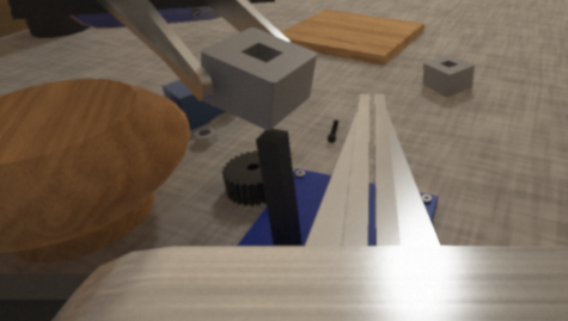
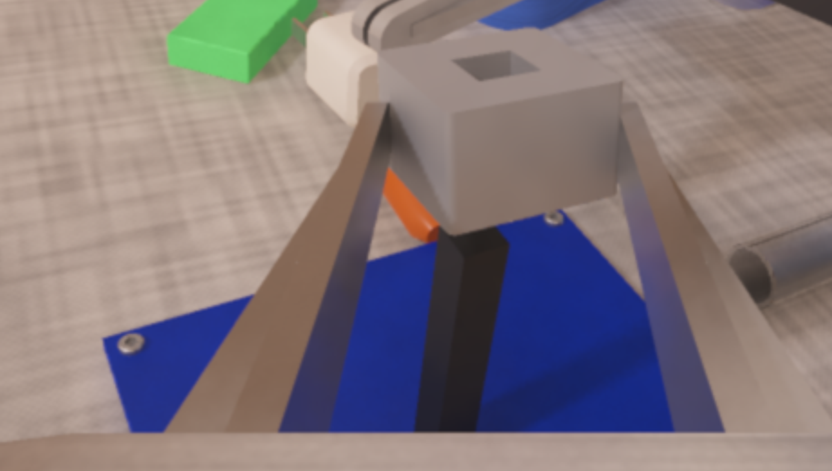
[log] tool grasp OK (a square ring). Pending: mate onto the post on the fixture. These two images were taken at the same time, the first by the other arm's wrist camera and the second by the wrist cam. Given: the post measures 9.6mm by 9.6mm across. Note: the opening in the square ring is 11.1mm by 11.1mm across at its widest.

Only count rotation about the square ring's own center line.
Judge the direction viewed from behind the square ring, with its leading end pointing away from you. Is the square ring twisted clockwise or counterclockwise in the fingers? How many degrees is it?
Counterclockwise, 26 deg

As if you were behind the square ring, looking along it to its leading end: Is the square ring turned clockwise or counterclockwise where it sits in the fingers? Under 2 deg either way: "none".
Counterclockwise

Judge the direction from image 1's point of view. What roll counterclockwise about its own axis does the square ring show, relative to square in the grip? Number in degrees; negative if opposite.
26

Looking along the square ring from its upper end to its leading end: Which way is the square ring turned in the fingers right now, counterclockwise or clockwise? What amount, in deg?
Counterclockwise, 26 deg
